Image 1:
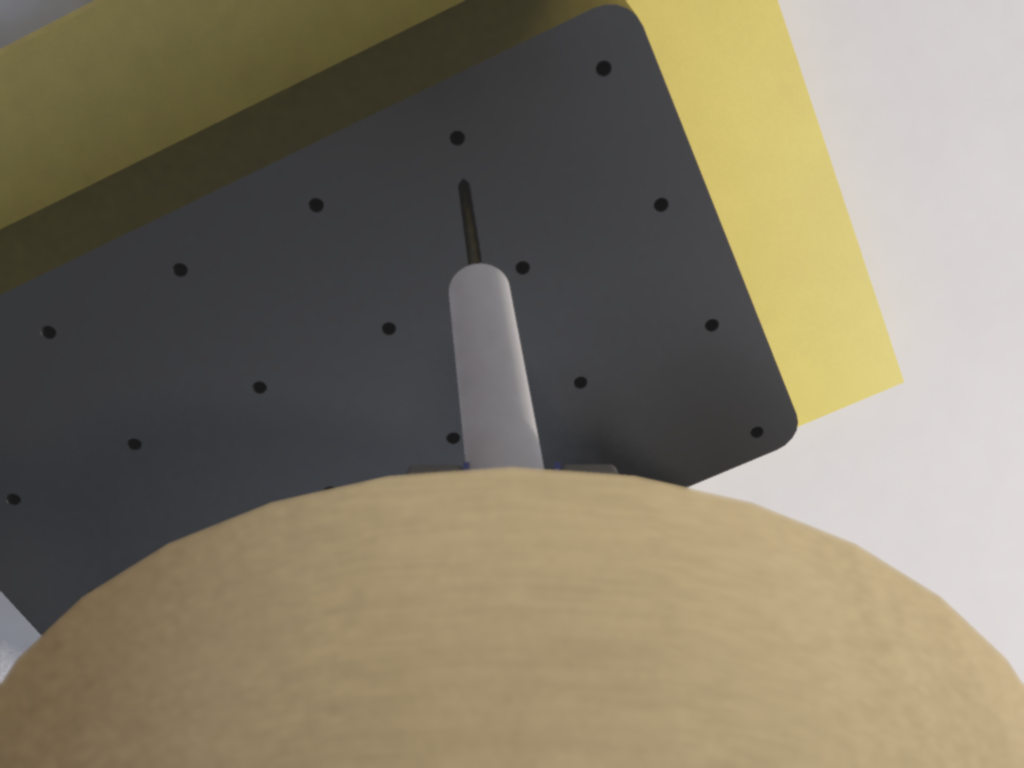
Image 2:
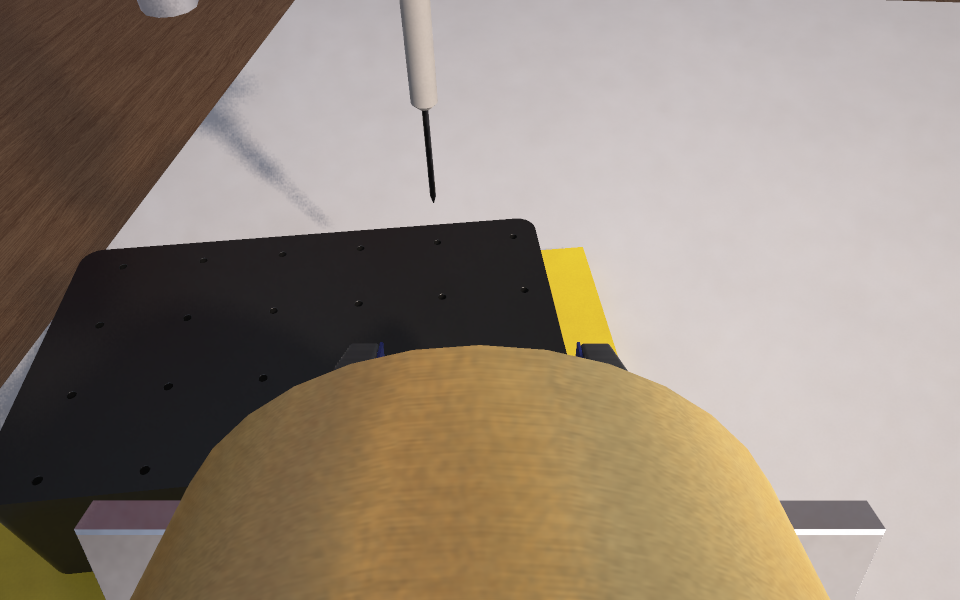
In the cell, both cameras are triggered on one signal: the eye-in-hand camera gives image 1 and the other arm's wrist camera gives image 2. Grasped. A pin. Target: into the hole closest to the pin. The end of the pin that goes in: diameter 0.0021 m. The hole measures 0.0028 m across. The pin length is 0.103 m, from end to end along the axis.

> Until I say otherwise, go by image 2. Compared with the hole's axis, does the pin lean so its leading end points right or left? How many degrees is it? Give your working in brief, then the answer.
Leading end at [433, 202]
50 mm back along its center line: [421, 75]
If it were straight, that would be at [423, 73]
The difference has a component of 1.8 px left
At about 3.26 px/mm, that's 1.8 / 3.26 = 0.6 mm
Its rear end leans asin(0.6 / 50) = 1° that way, so its leading end points right
=> 1° right
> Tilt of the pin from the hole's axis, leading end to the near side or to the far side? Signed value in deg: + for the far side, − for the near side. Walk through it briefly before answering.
If it were straight, the pin would be seen about 53° from end-on
It's seen about 51° from end-on
Its rear end leans 53 - 51 = 2° to the near side, so its leading end points to the far side
=> 2
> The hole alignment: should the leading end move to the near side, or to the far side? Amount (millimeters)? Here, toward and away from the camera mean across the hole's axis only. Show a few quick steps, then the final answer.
Image 2: leading end at [433, 202], hole at [437, 242]
Image 1: leading end at [463, 179], hole at [457, 138]
Let g be the gap along the axis, d the offset away from image 2's camera, and s the offset to the right in image 2
s ≈ -0.2 mm
In image 2 it looks 14.3 mm out along the axis: 0.76 g + 0.65 d = 14.3
In image 1 it looks 6.9 mm out along the axis: 0.33 g - 0.9 d - 0.28 s = 6.9
Solving: g = 19.3 mm, d = -0.5 mm
=> 0.5 mm to the far side
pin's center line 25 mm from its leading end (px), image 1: [472, 242]
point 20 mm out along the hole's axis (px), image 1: [463, 177]
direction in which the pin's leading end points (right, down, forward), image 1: [-0.09, -0.53, 0.84]
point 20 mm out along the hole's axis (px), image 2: [434, 200]
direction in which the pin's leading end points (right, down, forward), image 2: [0.02, 0.68, 0.74]
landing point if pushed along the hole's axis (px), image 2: [436, 243]
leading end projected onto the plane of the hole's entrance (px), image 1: [457, 141]
